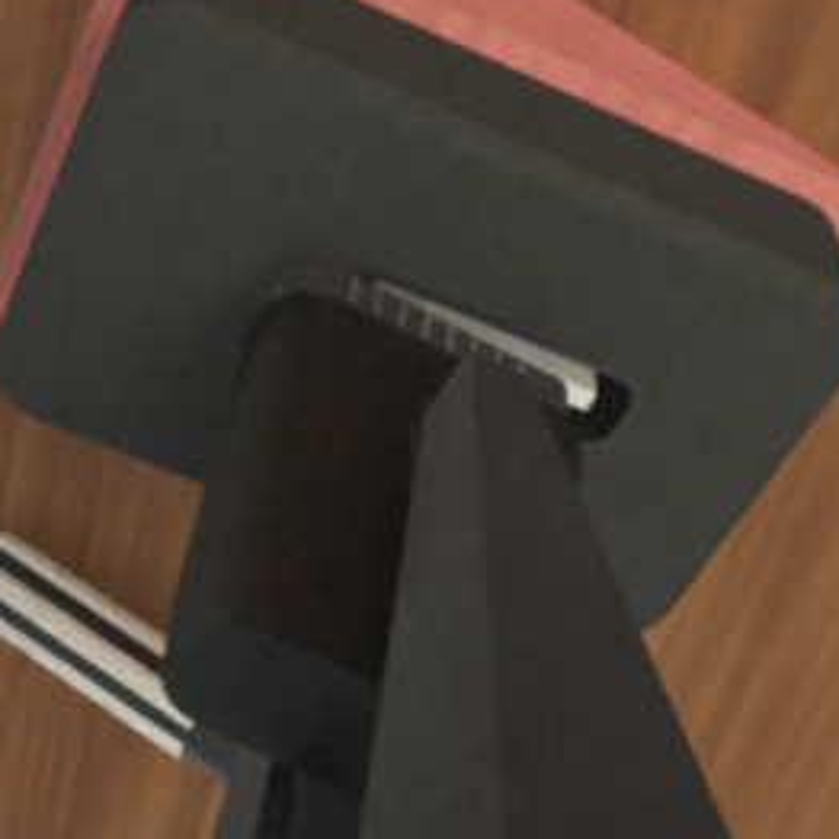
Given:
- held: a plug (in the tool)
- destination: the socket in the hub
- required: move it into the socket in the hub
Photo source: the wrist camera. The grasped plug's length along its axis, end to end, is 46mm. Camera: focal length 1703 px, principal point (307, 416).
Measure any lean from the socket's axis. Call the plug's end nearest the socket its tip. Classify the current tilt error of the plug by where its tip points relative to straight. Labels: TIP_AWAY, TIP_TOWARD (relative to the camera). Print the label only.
TIP_TOWARD
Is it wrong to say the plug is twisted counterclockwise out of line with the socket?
Yes
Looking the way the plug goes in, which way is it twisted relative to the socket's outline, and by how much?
Clockwise, 4°
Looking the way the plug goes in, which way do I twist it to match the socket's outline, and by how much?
Counterclockwise, 4°
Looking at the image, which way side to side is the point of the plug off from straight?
Right
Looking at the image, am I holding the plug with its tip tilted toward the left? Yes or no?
No
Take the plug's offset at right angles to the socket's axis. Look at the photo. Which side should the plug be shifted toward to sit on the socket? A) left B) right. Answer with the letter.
B
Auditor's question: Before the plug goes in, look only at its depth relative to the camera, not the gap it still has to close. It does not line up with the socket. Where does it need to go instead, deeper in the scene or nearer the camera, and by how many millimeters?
Deeper in the scene, 3 mm
